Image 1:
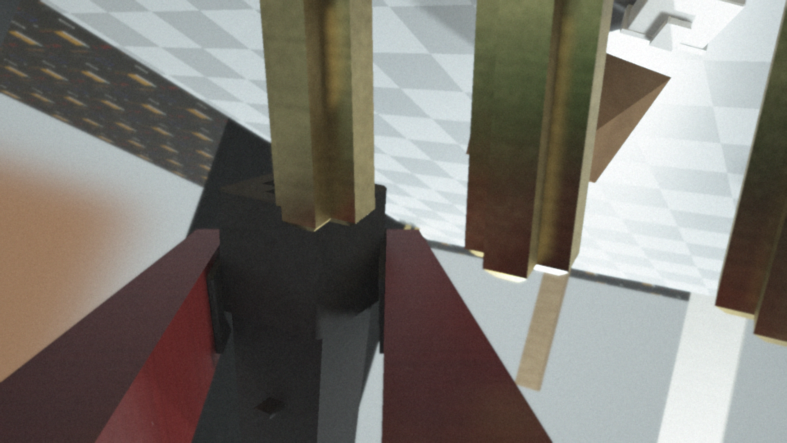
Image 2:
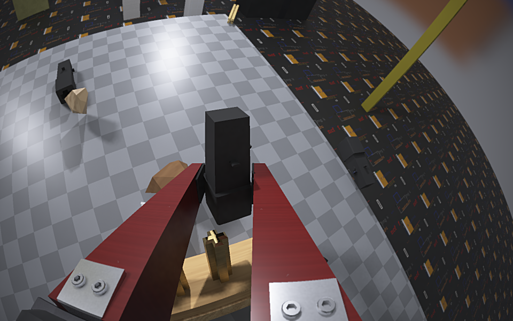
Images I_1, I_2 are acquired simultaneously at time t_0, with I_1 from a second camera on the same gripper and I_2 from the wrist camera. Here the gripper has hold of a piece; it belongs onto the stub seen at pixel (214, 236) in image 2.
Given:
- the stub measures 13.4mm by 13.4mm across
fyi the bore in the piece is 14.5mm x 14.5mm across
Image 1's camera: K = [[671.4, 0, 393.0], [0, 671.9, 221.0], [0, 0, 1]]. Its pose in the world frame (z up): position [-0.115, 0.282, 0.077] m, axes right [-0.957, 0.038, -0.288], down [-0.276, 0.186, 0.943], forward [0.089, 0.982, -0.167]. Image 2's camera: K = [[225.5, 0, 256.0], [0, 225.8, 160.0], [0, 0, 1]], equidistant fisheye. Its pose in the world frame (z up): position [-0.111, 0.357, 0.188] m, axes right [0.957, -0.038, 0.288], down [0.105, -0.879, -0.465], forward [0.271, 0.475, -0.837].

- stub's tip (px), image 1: (325, 215)
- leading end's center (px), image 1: (305, 187)
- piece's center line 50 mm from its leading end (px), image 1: (299, 430)
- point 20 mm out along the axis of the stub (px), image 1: (331, 329)
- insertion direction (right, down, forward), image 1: [0.00, -0.90, -0.43]
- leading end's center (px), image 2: (228, 208)
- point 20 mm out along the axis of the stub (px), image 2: (210, 207)
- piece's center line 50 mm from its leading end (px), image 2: (226, 134)
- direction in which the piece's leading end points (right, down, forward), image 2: [-0.06, 0.83, 0.55]
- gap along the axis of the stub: 4.1 mm
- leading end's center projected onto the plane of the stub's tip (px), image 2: (228, 213)
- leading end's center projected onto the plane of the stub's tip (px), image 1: (304, 165)
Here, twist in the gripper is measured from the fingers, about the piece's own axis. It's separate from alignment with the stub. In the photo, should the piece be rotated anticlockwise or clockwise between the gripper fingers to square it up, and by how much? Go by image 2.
It should be rotated 28.4° clockwise between the fingers.
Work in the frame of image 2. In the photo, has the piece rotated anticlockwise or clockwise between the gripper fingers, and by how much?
It has rotated 28.4° anticlockwise between the fingers.
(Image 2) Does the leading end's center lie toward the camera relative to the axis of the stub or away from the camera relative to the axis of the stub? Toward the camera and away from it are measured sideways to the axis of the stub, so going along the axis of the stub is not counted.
away
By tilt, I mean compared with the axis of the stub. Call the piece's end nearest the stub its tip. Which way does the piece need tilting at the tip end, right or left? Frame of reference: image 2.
Right
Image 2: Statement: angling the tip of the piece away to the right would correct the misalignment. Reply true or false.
true
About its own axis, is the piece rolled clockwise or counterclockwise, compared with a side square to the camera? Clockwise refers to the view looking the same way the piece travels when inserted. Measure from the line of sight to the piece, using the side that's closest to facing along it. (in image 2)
counterclockwise
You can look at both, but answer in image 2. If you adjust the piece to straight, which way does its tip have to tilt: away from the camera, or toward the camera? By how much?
Toward the camera, 8.8 degrees
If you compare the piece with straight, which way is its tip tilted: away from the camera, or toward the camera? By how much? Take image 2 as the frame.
Away from the camera, 8.8 degrees
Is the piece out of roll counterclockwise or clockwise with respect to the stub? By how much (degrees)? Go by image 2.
counterclockwise, 1.3°
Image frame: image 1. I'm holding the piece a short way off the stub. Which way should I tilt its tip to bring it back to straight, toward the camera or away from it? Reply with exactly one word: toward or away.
toward
